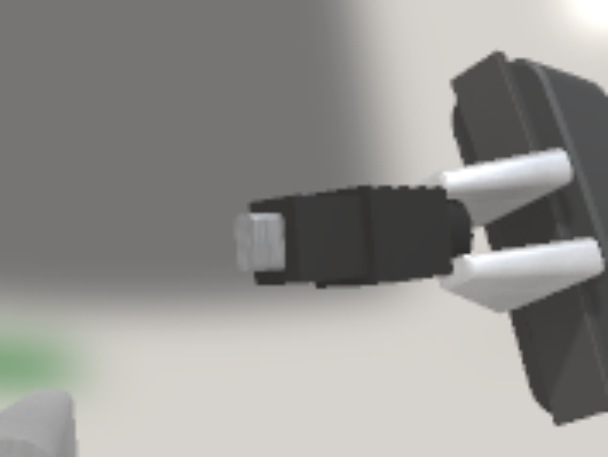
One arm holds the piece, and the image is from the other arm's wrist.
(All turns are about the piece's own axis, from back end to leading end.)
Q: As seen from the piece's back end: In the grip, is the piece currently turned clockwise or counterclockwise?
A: counterclockwise
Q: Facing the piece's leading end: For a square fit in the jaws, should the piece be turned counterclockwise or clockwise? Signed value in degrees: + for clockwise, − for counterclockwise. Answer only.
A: -17
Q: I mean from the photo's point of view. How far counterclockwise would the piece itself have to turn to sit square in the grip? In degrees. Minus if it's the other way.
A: 17
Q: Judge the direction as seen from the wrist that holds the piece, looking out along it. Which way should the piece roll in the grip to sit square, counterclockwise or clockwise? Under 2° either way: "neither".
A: clockwise
